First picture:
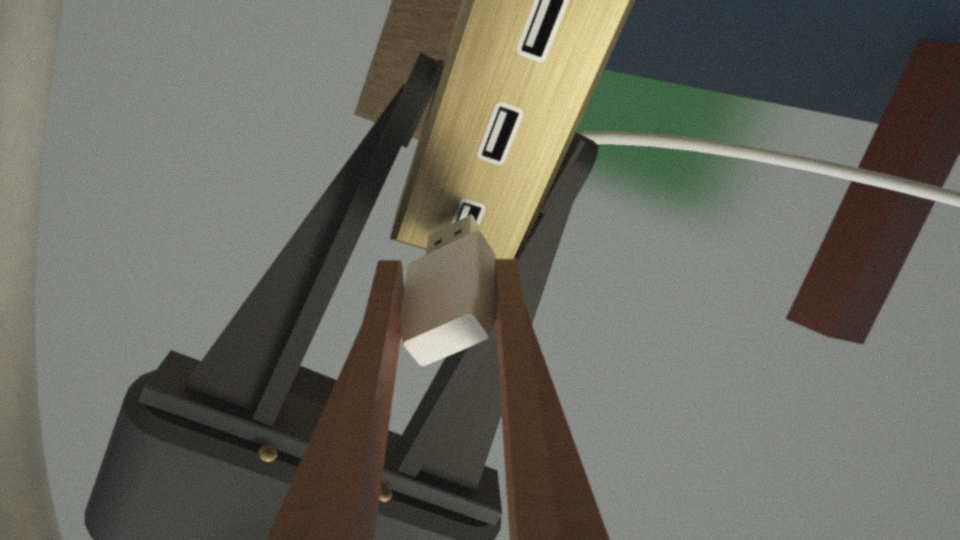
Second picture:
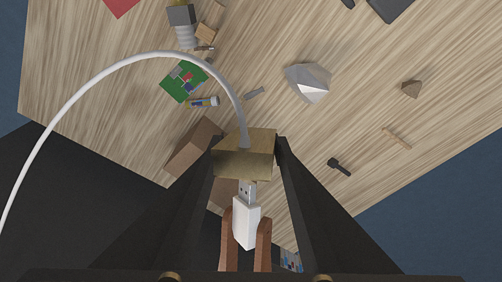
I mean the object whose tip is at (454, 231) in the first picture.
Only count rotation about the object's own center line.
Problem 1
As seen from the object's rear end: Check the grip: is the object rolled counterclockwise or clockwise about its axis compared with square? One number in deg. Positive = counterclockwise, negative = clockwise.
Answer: 29.4
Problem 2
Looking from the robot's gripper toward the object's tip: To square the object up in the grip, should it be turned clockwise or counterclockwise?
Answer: Clockwise
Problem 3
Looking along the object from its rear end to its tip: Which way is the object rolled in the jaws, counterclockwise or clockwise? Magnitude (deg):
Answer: Counterclockwise, 29.4 deg
